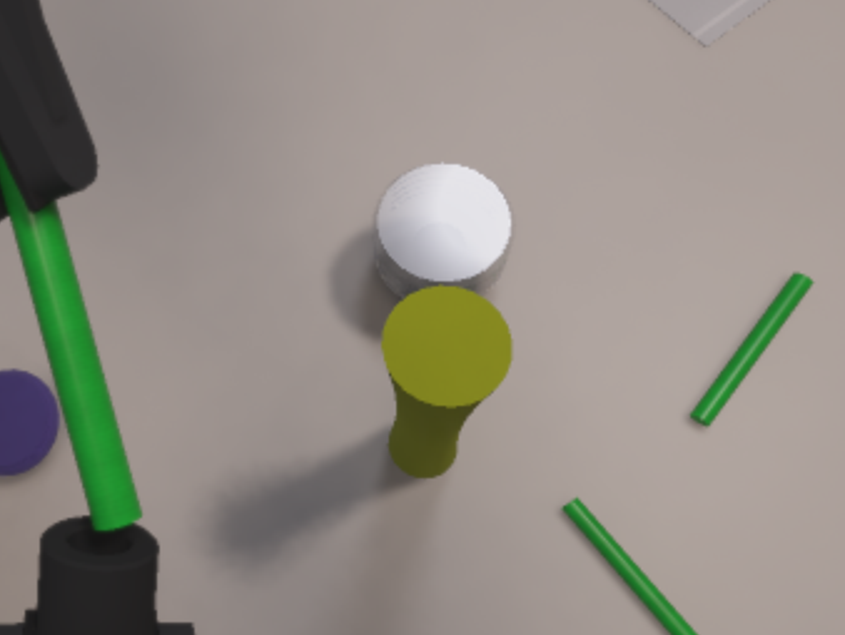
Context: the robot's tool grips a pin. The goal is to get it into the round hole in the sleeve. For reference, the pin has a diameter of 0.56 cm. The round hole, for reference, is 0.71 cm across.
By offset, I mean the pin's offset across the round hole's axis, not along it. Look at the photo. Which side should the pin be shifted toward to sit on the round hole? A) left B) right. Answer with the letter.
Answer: A

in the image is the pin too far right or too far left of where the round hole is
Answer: too far right

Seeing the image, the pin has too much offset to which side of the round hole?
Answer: The right

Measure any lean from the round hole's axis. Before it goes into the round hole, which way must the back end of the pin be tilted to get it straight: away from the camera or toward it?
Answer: The back end must be tilted 11° toward the camera.

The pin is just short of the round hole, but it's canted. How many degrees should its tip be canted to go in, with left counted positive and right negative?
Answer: +19°

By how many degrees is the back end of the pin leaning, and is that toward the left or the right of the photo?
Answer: 19°, toward the left.

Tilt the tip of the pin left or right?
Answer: Left
